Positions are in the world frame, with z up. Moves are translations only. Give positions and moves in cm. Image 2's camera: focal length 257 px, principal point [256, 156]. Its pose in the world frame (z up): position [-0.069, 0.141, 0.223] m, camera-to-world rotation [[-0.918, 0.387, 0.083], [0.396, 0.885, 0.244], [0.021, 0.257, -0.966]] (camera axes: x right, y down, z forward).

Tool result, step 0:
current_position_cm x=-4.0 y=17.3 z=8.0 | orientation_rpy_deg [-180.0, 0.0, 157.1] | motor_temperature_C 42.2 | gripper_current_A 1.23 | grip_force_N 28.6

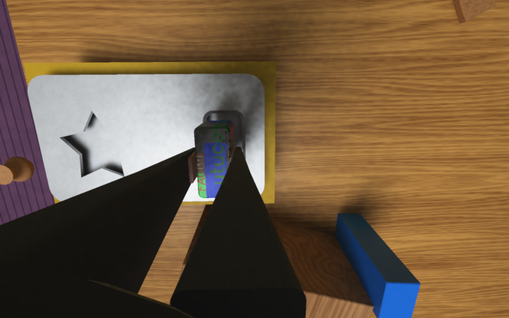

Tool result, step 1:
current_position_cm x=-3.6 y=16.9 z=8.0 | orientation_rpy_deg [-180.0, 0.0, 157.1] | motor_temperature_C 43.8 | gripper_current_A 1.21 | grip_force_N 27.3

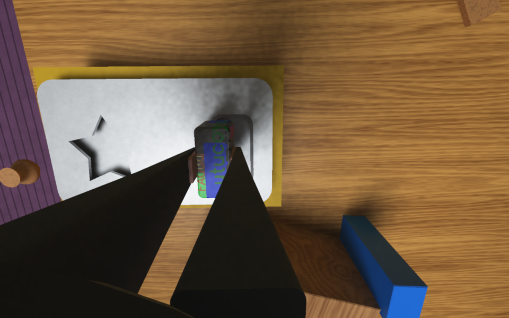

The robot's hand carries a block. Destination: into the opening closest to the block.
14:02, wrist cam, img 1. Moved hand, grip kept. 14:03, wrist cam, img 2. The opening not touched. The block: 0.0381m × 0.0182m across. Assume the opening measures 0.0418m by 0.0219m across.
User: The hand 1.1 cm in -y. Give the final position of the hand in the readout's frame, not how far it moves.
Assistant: x=-3.6 y=15.8 z=8.0
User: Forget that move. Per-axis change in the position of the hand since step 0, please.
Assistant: x=0.4 y=-0.4 z=0.0
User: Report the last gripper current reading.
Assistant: 1.21 A
